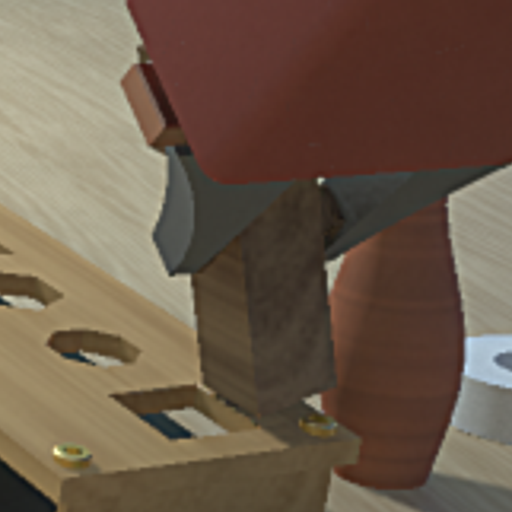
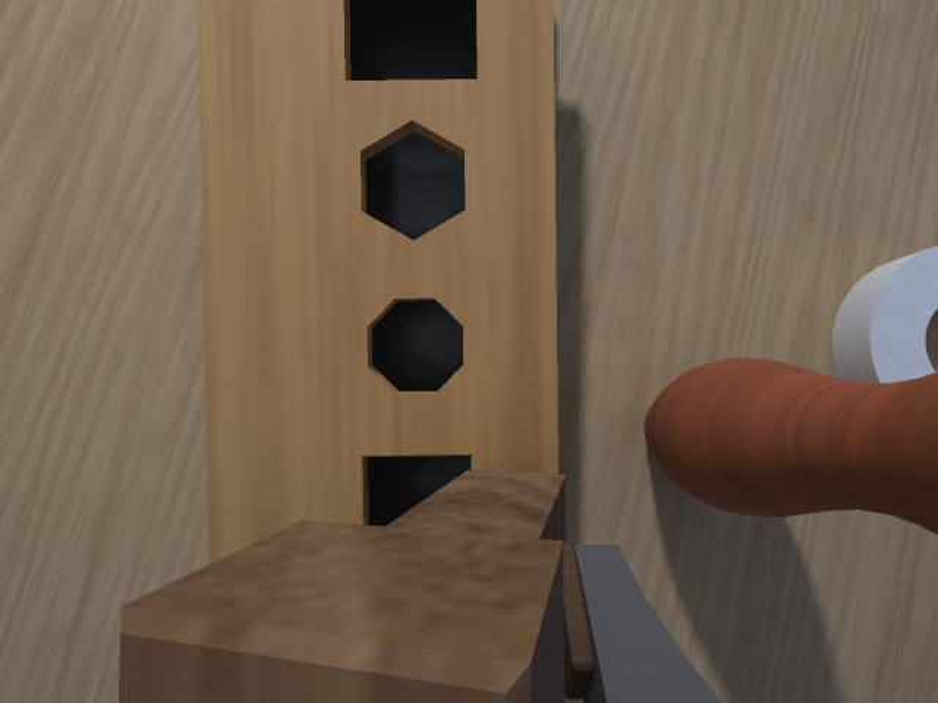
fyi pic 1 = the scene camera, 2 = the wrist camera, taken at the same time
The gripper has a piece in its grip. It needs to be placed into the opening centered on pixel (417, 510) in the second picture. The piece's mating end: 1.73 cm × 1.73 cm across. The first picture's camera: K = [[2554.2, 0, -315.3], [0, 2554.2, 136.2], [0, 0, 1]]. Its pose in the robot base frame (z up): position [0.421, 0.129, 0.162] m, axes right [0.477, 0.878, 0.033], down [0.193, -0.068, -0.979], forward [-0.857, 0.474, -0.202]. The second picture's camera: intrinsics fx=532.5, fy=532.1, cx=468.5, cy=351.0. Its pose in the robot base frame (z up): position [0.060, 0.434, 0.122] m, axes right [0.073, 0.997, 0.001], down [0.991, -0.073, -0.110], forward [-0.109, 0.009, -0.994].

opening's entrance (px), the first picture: (184, 411)
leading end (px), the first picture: (269, 385)
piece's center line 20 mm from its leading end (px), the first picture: (259, 287)
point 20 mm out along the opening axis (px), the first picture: (200, 309)
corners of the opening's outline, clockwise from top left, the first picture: (108, 394), (197, 384), (261, 428), (170, 439)
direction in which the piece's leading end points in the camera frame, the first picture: [0.17, 0.92, 0.36]
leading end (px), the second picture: (515, 522)
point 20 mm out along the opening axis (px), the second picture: (404, 554)
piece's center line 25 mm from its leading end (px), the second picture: (483, 574)
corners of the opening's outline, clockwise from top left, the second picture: (362, 457), (471, 455), (472, 563), (364, 565)
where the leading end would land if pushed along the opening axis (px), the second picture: (514, 515)
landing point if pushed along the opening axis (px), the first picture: (266, 404)
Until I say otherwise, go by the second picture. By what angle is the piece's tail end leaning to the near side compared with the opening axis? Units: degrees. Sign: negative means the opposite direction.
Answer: +3
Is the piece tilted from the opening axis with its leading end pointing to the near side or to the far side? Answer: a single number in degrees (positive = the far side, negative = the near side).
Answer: +3
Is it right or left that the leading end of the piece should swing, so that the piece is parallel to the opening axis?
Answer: left
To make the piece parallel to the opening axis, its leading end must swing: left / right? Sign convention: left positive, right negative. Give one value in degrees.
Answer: +15
